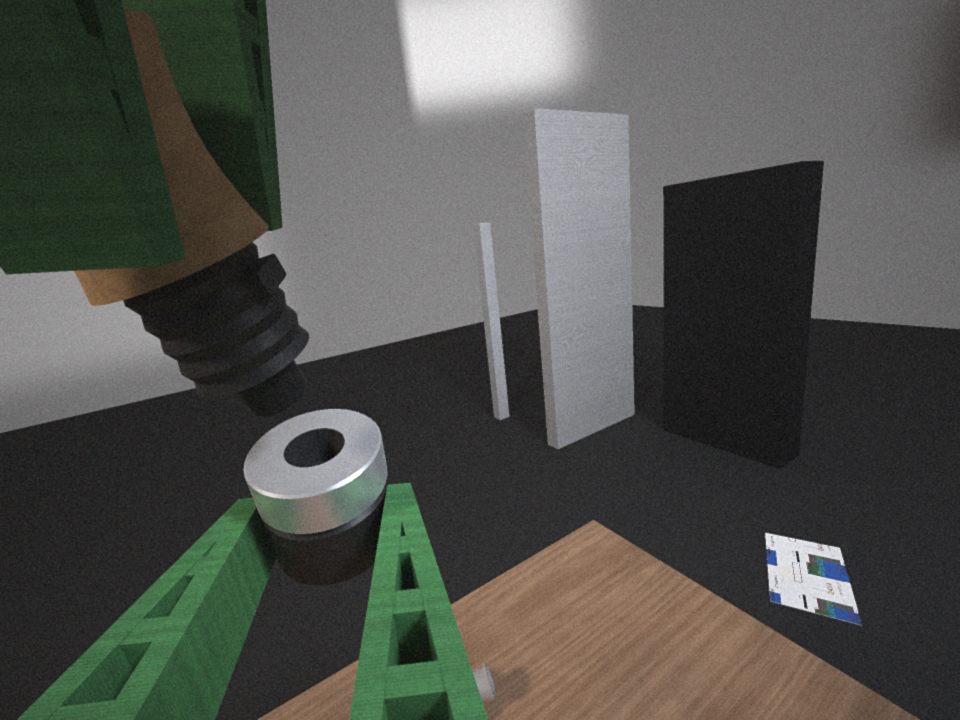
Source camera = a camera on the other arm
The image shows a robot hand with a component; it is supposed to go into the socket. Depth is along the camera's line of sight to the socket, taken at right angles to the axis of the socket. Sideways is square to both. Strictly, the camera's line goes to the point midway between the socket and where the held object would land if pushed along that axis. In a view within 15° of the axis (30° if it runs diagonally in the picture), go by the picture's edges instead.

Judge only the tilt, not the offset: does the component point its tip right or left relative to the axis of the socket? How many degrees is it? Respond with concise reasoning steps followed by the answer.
Tip at x=280, y=397
20 mm back along its center line: x=203, y=286
If it were straight, that would be at x=243, y=276
The difference has a component of 42.7 px left
At about 8.28 px/mm, that's 42.7 / 8.28 = 5.2 mm
Its rear end leans asin(5.2 / 20) = 15° that way, so its tip points right
Answer: Right, 15°

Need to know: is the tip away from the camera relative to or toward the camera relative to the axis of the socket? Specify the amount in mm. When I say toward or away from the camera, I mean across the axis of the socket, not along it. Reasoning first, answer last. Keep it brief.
Tip at x=280, y=397, socket at x=314, y=446
Gap along the axis ≈ 12.8 mm
Pushed straight in, it lands at x=299, y=458
Its miss has a component of 6.5 px toward the camera
Scale that way ≈ 3.48 px/mm
Offset = 6.5 / 3.48 = 1.9 mm
Answer: Toward, 1.9 mm

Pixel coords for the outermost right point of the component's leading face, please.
x=307, y=383

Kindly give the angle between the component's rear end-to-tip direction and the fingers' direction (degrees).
18°

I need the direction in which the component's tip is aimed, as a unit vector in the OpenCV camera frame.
[0.29, 0.80, 0.53]

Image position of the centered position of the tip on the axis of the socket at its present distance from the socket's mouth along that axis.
x=298, y=386

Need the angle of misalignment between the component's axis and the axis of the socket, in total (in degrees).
15°
